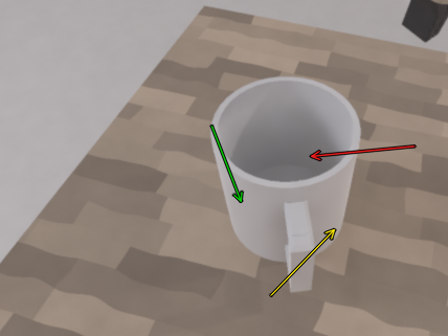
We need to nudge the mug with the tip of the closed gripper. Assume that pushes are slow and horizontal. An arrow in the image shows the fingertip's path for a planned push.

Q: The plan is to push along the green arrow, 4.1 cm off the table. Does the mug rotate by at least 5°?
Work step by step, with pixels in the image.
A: The push goes from [211, 125] to [240, 201].
In the image, it goes mostly down.
The center of mass is at [288, 187].
The push's line passes left of the center of mass.
Pushing down, left of the center of mass, turns it counterclockwise.
Answer: Yes.
